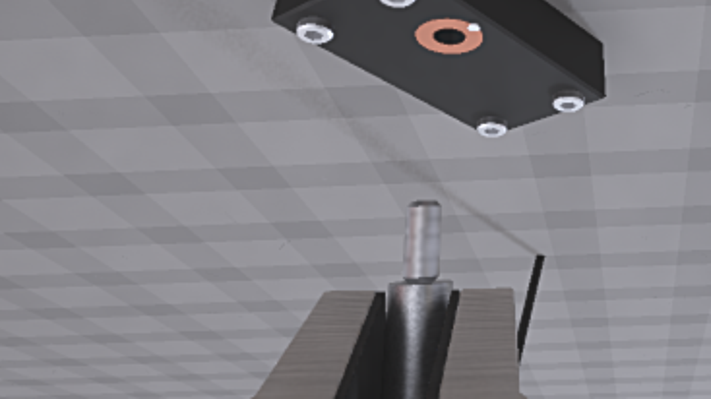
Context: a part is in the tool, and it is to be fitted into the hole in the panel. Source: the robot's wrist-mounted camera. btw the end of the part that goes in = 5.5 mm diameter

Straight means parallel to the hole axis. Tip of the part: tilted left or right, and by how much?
Left by 4°
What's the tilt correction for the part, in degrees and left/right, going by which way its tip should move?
4° right
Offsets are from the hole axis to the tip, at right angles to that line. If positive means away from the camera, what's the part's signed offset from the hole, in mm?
+1 mm
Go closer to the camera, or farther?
Closer.
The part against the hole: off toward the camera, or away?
away
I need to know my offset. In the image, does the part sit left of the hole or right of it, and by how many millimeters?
Left of it, 1 mm
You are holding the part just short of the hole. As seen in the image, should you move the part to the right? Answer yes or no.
Yes
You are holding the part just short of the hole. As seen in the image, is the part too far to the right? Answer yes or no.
No
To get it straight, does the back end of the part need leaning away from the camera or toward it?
Toward the camera
